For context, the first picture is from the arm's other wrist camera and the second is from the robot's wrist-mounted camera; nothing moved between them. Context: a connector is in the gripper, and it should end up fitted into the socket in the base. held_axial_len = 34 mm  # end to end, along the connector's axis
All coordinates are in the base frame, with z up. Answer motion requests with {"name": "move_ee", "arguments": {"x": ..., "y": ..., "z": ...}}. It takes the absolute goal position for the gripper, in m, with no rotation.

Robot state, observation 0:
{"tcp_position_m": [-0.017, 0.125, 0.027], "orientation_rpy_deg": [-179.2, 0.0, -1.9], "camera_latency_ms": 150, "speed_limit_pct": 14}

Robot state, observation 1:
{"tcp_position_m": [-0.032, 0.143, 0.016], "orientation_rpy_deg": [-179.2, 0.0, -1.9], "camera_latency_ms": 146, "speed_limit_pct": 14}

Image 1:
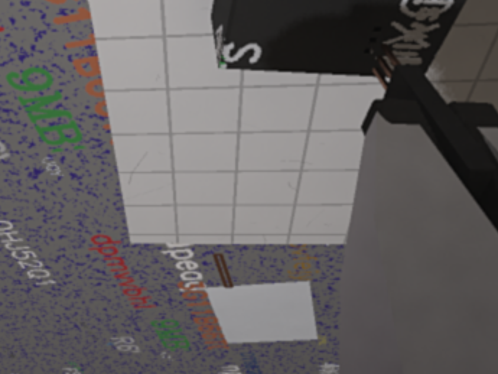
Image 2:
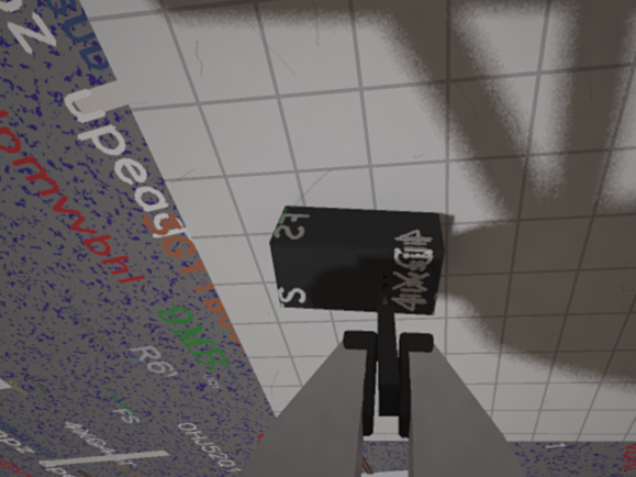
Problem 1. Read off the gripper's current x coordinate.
-0.032 m
